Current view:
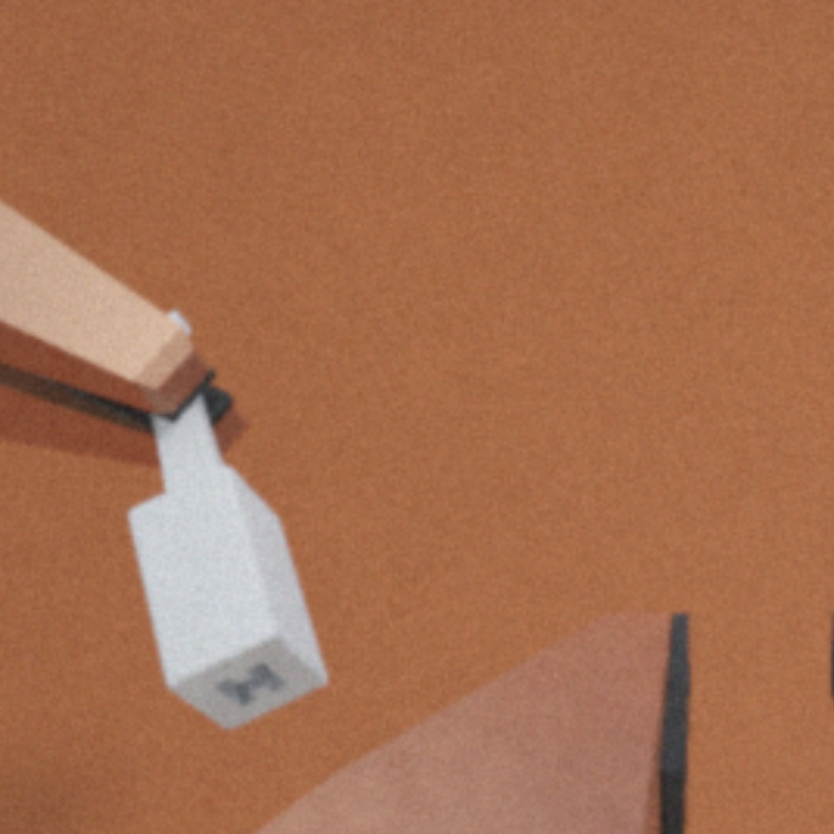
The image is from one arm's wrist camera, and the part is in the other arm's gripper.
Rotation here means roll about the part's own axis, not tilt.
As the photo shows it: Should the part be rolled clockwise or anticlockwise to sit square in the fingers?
clockwise
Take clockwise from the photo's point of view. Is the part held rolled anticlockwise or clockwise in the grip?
anticlockwise
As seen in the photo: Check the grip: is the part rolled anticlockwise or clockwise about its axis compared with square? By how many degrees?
anticlockwise, 5°
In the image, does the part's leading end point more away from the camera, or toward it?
toward
